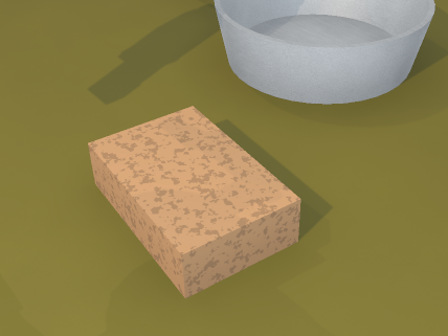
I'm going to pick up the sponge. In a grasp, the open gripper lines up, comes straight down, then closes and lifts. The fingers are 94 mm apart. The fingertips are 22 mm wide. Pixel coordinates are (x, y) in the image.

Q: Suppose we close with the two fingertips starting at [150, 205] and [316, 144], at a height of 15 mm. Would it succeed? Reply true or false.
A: false
